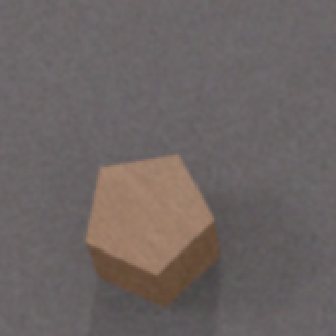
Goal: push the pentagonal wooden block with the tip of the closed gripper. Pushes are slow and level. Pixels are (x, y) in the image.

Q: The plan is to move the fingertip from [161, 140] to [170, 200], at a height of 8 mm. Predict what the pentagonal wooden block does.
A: It slides, and turns clockwise by about 15° (seen from above).
